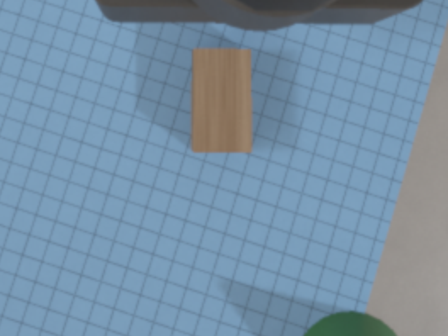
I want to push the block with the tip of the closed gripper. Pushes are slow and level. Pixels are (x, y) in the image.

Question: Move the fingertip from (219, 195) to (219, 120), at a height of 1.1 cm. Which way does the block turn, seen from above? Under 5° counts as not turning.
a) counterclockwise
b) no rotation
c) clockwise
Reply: b
